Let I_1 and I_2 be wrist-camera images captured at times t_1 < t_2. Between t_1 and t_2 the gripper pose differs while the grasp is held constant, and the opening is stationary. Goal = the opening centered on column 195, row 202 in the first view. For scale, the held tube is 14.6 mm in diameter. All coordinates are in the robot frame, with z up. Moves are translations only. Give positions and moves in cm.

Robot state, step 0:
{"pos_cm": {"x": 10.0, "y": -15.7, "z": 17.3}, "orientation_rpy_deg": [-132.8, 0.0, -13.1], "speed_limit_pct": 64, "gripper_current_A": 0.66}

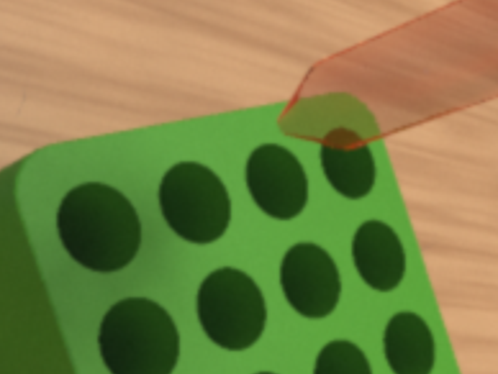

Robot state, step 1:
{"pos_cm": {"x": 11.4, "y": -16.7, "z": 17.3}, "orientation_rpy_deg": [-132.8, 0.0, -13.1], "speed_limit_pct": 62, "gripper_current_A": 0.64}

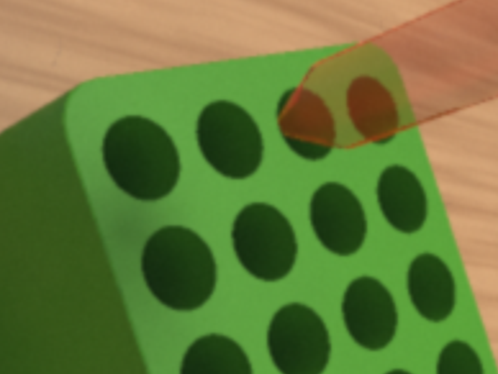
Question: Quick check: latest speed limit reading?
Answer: 62%

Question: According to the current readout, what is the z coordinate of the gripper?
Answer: 17.3

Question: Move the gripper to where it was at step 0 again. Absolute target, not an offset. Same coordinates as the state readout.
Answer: {"x": 10.0, "y": -15.7, "z": 17.3}
